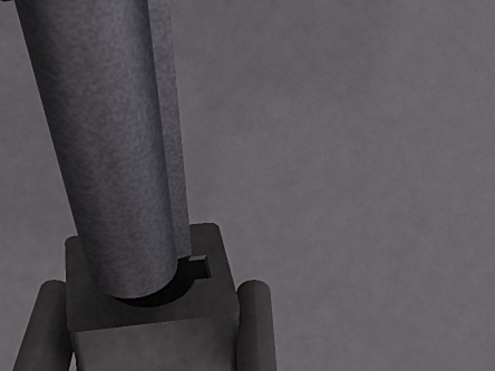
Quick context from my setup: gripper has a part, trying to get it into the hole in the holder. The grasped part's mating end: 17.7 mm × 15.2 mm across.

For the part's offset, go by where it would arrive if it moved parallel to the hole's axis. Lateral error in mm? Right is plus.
-2.6 mm
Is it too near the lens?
Yes
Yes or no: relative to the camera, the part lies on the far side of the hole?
No
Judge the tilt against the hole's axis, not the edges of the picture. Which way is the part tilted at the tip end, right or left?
Right
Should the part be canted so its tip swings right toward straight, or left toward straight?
Left
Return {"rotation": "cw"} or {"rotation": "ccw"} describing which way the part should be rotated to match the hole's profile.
{"rotation": "cw"}
